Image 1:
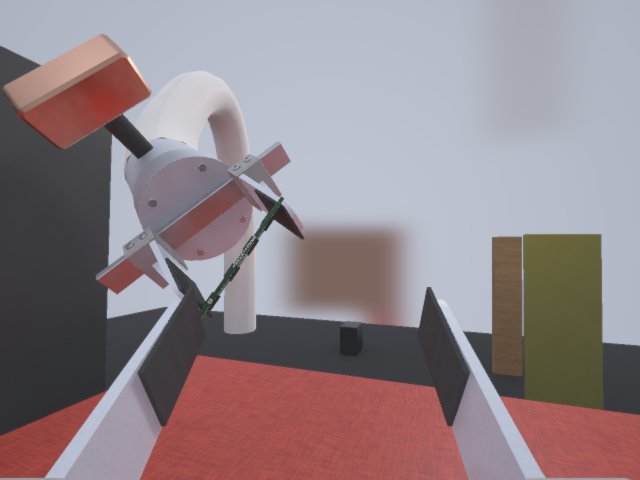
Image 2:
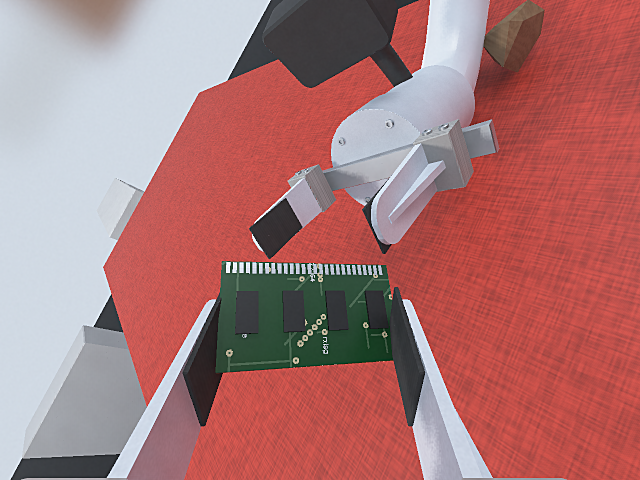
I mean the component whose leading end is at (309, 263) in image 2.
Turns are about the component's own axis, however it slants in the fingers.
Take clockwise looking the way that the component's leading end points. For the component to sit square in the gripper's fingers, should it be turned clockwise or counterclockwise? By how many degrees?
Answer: 16 degrees counterclockwise
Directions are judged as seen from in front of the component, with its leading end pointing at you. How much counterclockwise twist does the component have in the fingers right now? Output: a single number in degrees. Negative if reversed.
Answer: 16
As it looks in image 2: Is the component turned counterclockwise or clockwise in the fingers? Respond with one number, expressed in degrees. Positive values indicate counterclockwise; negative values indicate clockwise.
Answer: -16
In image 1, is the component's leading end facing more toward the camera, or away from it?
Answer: Toward
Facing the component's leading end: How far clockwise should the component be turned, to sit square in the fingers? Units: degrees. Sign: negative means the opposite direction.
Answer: 16
